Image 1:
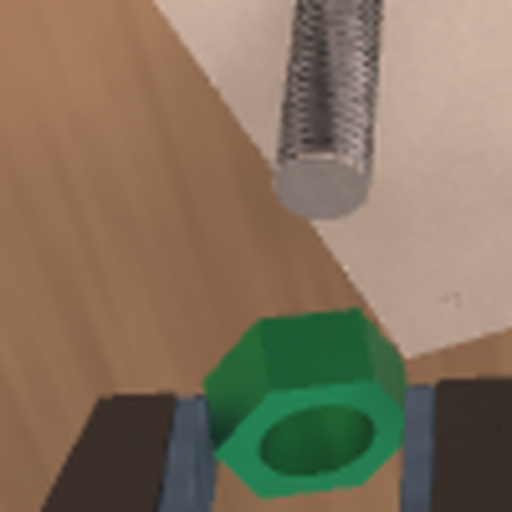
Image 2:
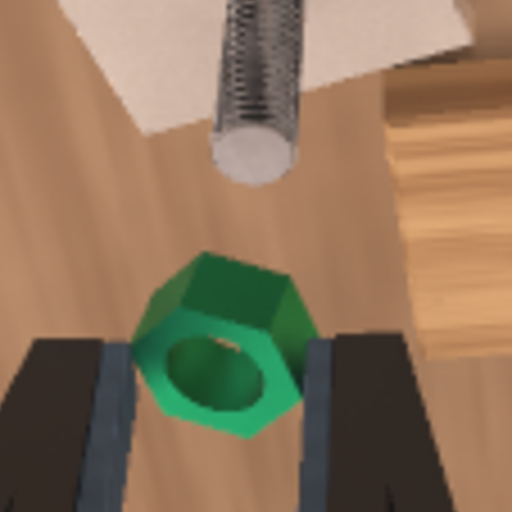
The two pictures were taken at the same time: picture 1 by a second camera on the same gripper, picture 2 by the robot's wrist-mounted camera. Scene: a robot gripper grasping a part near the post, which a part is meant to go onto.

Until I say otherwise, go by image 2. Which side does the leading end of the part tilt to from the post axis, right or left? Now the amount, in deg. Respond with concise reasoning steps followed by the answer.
Leading end at [239, 313]
10 mm back along its center line: [188, 437]
If it were straight, that would be at [227, 449]
The difference has a component of 39.6 px left
At about 17.29 px/mm, that's 39.6 / 17.29 = 2.3 mm
Its tail end leans asin(2.3 / 10) = 13° that way, so its leading end points right
=> Right, 13°
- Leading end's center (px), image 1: [302, 364]
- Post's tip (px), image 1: [321, 189]
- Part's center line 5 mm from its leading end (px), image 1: [317, 439]
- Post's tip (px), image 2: [253, 156]
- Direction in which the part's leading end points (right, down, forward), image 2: [0.20, -0.54, 0.82]
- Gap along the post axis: 13.5 mm
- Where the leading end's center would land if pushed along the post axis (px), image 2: [253, 156]
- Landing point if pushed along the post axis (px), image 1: [320, 188]
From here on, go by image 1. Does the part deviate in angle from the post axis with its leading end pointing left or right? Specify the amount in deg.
Left, 13°
